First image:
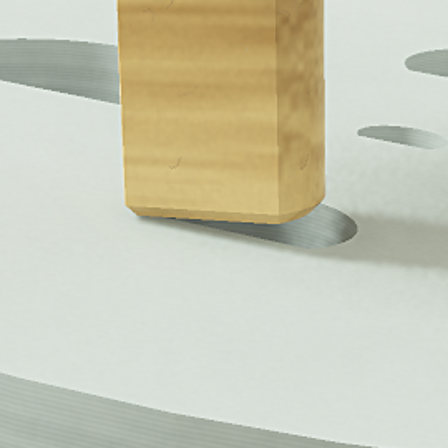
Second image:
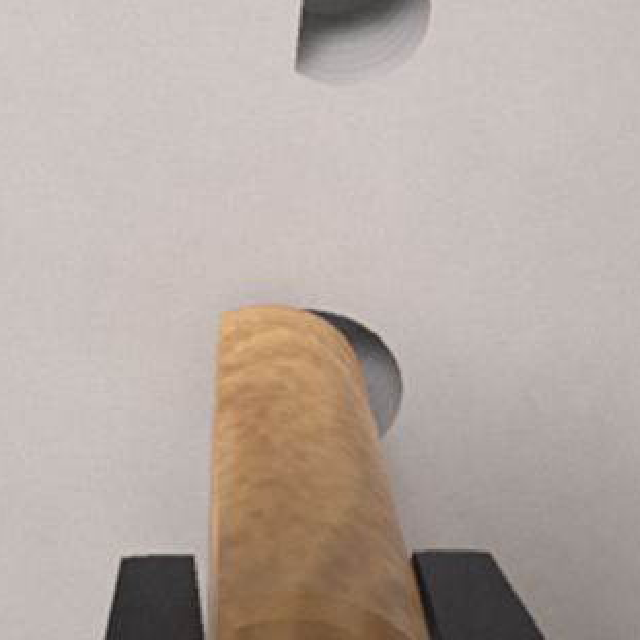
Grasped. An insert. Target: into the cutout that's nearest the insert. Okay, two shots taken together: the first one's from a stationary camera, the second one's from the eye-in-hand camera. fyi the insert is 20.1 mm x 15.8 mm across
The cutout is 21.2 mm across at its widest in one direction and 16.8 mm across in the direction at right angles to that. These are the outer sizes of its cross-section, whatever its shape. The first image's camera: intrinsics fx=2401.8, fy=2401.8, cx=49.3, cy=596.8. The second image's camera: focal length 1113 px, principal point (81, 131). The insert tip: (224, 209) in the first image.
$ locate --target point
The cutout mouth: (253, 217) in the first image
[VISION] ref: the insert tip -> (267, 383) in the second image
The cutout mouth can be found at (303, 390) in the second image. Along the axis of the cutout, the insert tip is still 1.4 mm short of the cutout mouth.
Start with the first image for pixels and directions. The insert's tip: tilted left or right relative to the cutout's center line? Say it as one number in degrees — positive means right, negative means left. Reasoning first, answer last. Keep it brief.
Tip at (224, 209)
10 mm back along its center line: (222, 109)
If it were straight, that would be at (235, 111)
The difference has a component of 13.6 px left
At about 10.18 px/mm, that's 13.6 / 10.18 = 1.3 mm
Its rear end leans asin(1.3 / 10) = 7° that way, so its tip points right
Answer: 7

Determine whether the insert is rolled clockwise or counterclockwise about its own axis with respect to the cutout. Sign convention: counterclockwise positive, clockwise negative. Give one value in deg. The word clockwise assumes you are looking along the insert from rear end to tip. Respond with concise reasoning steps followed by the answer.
Across its tip, its midline runs from (145, 204) to (306, 214)
Matched to the cutout, that would run from (145, 204) to (306, 214)
So it's rolled about 0°
Answer: 0

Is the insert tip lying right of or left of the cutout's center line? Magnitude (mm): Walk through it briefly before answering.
Tip at (224, 209), cutout at (253, 217)
Gap along the axis ≈ 1.4 mm
Pushed straight in, it lands at (223, 223)
Its miss has a component of 29.6 px left
Scale that way ≈ 9.93 px/mm
Offset = 29.6 / 9.93 = 3.0 mm
Answer: left, 3.0 mm

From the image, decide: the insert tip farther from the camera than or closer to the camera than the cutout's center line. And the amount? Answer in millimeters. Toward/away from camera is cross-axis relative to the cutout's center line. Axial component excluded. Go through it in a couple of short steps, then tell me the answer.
The first image: tip at (224, 209), cutout at (253, 217)
The second image: tip at (267, 383), cutout at (303, 390)
Let g be the gap along the axis, d the offset away from the first image's camera, and s the offset to the right in the first image
s ≈ -3.0 mm
In the first image it looks 0.5 mm out along the axis: 0.96 g + 0.27 d = 0.5
In the second image it looks -3.8 mm across the axis (right is positive): 0.98 d + 0.21 s = -3.8
Solving: g = 1.4 mm, d = -3.2 mm
Answer: closer, 3.2 mm

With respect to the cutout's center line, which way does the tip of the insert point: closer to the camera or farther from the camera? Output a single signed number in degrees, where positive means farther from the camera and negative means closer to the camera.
-3
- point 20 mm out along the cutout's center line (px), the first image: (276, 19)
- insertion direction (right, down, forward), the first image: [-0.08, 0.90, 0.43]
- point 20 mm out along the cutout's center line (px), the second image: (316, 525)
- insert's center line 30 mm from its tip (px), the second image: (282, 565)
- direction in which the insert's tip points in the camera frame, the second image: [0.12, -0.28, 0.95]
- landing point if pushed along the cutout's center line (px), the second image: (266, 375)

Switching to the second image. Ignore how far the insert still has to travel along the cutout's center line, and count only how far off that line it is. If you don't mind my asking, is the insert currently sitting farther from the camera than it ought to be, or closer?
closer

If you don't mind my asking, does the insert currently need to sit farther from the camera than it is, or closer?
farther
